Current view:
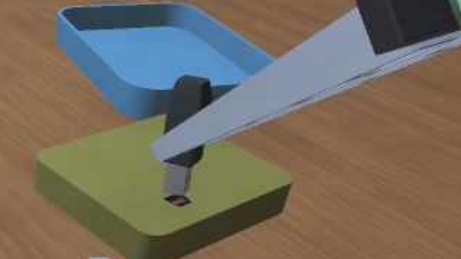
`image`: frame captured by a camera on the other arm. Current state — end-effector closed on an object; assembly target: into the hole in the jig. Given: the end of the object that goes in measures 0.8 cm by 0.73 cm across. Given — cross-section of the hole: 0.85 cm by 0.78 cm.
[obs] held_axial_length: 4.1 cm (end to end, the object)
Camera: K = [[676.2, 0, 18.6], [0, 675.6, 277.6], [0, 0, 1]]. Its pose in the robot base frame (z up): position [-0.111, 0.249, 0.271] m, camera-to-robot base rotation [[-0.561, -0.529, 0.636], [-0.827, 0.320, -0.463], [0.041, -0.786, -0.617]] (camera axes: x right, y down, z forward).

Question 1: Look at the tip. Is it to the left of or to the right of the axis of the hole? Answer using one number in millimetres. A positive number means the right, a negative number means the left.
-1.4

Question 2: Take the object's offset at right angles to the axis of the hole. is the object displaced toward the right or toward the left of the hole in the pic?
toward the left

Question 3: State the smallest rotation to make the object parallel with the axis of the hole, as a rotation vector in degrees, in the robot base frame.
[-2, -6, 0]

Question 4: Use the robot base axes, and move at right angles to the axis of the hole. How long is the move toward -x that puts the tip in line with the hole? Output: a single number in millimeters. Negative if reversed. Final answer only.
0.0

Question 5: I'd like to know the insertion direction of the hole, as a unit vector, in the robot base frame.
[0.00, 0.00, -1.00]

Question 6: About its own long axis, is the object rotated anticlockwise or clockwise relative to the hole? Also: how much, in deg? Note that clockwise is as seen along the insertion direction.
Hard to tell from this view: probably between 4° clockwise and 27° anticlockwise. A closer look or another angle would help.

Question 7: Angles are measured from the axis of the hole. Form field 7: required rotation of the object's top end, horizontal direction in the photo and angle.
Right, 3°

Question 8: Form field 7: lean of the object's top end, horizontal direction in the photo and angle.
Left, 3°

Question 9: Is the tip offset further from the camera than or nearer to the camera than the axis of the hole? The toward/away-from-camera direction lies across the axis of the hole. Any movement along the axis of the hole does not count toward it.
nearer

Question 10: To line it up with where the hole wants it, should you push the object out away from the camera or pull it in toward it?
Push out

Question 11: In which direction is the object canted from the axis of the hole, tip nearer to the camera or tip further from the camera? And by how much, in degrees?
5° nearer

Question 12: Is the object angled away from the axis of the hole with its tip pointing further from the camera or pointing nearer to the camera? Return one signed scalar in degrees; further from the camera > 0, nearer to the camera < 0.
-5

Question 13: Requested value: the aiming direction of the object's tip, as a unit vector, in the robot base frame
[-0.10, 0.03, -0.99]
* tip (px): (176, 190)
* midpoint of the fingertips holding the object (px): (176, 146)
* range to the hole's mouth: 26.0 cm
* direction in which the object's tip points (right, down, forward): [-0.01, 0.84, 0.54]
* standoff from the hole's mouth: 4.7 mm
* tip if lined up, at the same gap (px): (180, 189)
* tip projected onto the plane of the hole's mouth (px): (174, 201)
